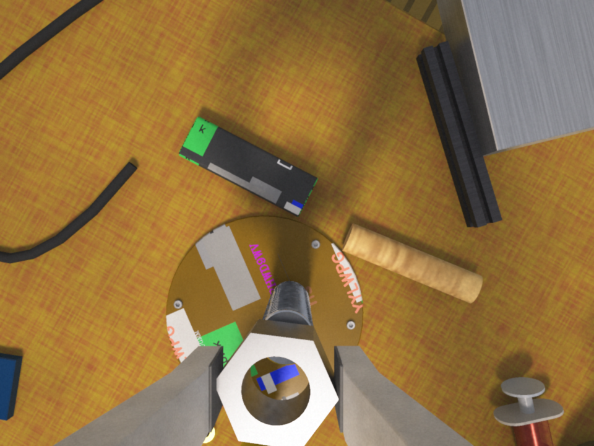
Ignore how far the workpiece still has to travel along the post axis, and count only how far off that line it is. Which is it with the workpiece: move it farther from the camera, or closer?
Move it closer to the camera, 11.7 mm.
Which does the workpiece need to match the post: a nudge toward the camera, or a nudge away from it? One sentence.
It needs a nudge toward the camera.
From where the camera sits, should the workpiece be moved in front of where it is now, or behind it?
in front
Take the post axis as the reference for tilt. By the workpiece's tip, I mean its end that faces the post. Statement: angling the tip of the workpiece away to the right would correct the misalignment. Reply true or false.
false
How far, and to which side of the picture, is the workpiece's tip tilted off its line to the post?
2.7° to the right
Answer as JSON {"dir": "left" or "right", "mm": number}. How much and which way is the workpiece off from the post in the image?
{"dir": "left", "mm": 0.8}
